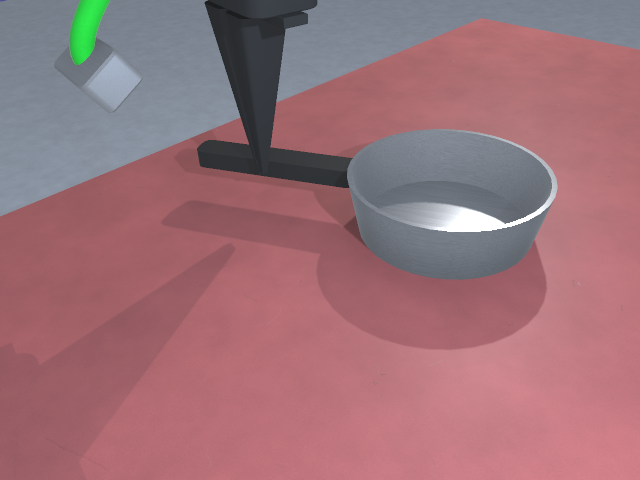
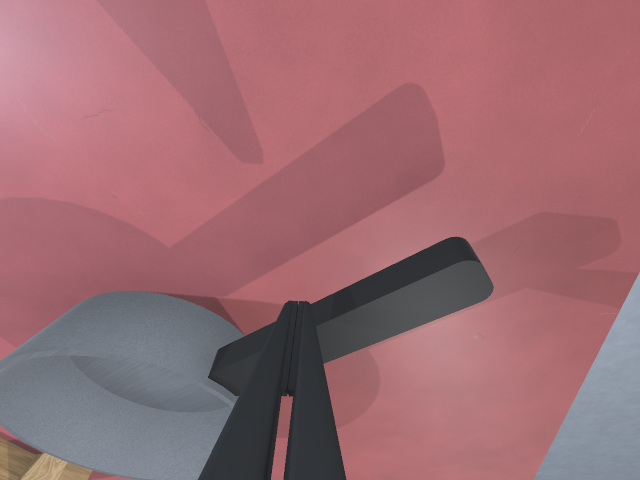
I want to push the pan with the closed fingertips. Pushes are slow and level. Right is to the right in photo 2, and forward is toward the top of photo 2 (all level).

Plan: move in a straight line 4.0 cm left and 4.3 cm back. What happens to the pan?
It slides along with almost no turn.

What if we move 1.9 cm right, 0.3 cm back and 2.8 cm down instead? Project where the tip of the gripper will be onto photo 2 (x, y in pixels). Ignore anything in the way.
(344, 265)

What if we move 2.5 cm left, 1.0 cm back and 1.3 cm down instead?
(245, 297)
